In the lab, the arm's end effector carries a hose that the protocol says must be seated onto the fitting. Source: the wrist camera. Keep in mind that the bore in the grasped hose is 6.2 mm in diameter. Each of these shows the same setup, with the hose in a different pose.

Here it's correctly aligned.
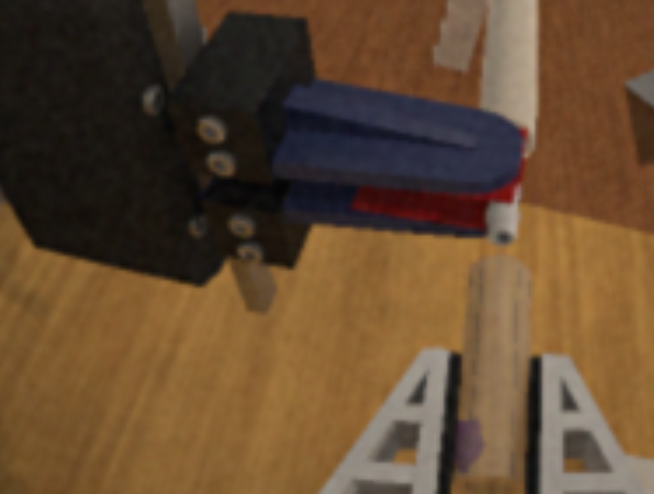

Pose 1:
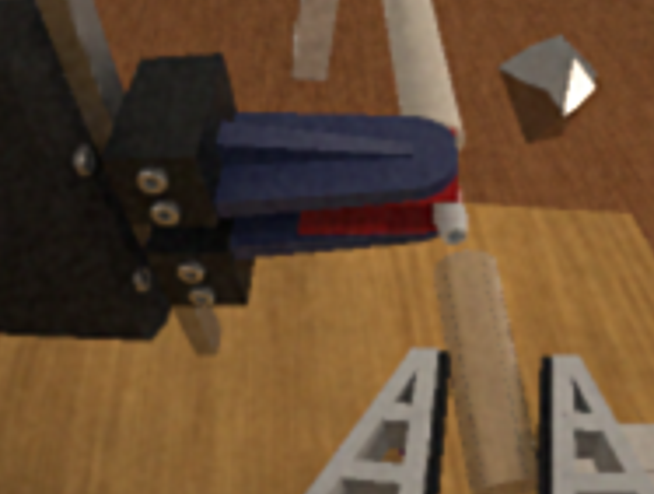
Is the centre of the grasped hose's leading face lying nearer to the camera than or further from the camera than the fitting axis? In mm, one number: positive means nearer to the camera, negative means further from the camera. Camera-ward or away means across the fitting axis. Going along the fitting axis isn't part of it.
4.1
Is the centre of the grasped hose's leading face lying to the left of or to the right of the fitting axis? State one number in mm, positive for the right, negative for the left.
0.6
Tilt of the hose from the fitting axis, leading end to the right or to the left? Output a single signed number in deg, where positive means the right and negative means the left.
1.2
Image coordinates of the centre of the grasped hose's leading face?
[464, 266]
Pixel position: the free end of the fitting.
[454, 236]
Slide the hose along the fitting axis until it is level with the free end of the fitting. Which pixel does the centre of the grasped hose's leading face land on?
[454, 221]
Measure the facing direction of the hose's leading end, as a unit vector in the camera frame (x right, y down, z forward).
[-0.16, -0.76, 0.62]

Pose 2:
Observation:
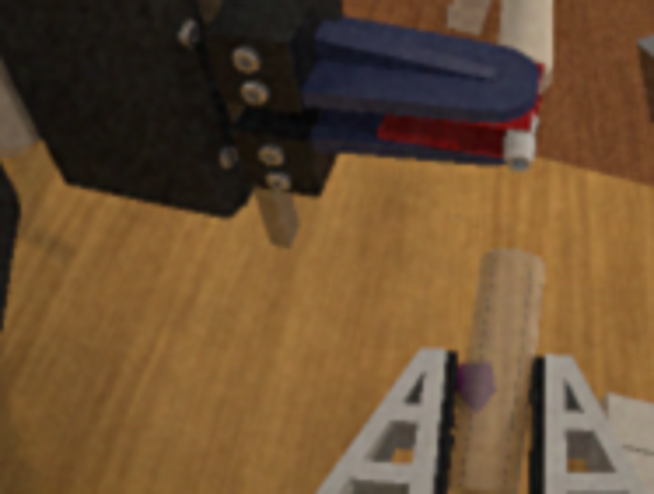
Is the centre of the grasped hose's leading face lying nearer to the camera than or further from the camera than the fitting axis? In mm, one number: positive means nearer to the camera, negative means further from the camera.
1.5
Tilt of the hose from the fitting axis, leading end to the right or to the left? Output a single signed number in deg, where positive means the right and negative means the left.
3.7
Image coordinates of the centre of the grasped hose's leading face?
[513, 262]
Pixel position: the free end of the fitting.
[519, 164]
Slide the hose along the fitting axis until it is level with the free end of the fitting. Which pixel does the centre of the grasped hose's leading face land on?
[519, 158]
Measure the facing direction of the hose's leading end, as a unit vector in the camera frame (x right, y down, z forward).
[0.14, -0.82, 0.55]

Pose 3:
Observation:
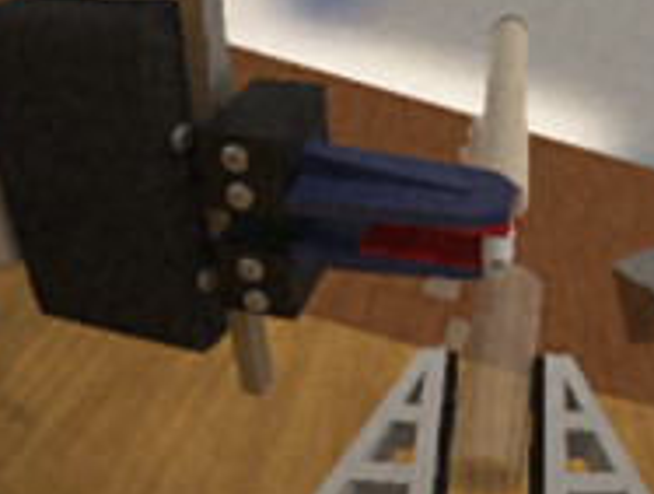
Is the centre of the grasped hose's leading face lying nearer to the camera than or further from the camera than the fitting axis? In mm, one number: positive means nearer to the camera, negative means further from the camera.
4.6
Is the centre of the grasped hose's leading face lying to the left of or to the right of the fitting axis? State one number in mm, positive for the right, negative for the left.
2.4
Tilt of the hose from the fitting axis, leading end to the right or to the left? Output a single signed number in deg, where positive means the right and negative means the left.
4.0
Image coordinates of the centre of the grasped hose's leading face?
[510, 285]
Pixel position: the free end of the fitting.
[497, 267]
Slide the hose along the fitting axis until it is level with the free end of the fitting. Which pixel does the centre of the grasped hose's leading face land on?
[511, 247]
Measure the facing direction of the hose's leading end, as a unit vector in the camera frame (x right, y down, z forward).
[0.13, -0.56, 0.82]

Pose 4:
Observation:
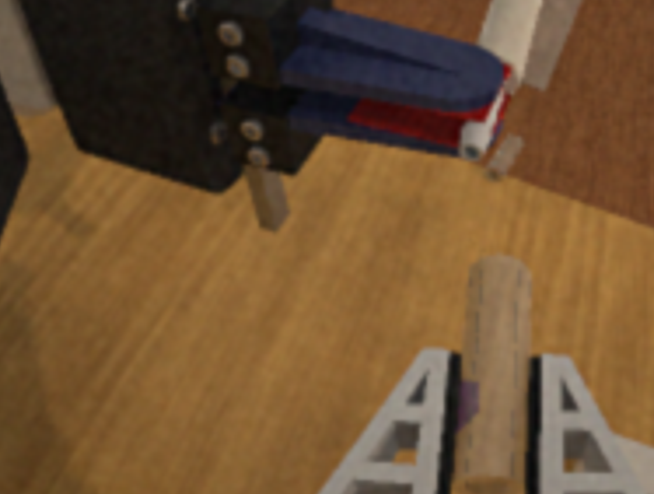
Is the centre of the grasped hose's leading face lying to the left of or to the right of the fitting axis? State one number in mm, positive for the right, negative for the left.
10.2
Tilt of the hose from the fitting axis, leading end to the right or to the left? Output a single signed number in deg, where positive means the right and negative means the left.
-8.2
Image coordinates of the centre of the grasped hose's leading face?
[499, 272]
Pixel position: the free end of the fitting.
[471, 152]
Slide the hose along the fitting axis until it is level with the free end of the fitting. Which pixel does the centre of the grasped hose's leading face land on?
[525, 162]
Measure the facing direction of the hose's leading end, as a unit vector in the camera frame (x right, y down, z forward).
[0.06, -0.70, 0.71]

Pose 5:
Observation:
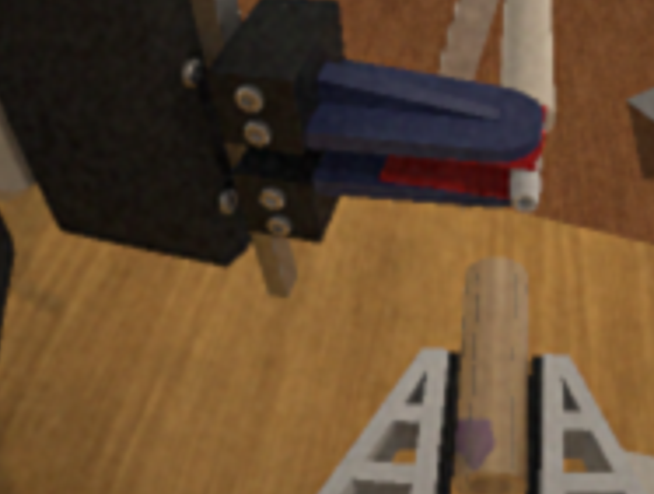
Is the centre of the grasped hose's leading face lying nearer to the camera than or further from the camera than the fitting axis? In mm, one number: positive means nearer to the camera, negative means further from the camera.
-0.3
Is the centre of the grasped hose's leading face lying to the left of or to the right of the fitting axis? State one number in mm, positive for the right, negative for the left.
-4.4
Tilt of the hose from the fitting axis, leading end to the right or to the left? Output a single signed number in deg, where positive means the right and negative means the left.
-1.2
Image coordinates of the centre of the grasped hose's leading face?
[496, 275]
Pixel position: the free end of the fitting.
[524, 203]
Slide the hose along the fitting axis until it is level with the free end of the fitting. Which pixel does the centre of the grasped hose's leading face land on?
[500, 203]
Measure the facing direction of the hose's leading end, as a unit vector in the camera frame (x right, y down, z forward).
[0.04, -0.67, 0.74]

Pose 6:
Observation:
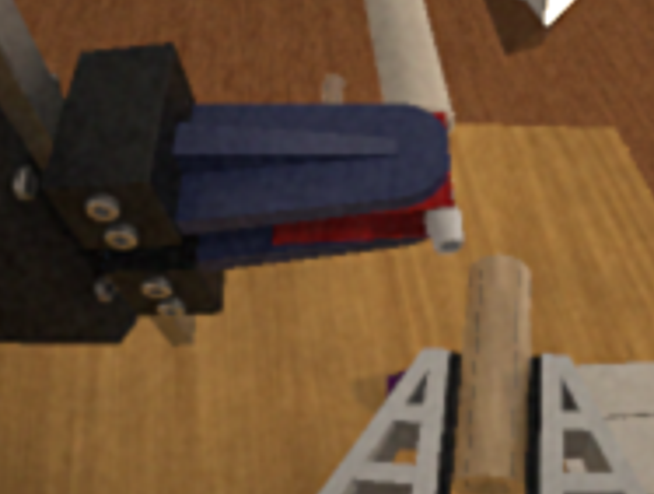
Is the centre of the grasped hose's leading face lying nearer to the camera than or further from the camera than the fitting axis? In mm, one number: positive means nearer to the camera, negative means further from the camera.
-9.6
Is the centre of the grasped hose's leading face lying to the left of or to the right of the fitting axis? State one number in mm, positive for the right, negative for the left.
6.7
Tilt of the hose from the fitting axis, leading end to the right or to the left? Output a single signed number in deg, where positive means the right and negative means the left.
14.5
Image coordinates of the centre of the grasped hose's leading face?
[499, 272]
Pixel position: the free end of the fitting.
[449, 246]
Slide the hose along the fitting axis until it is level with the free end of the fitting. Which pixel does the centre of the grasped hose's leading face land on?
[497, 264]
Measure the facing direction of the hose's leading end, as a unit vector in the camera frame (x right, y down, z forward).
[0.06, -0.70, 0.71]
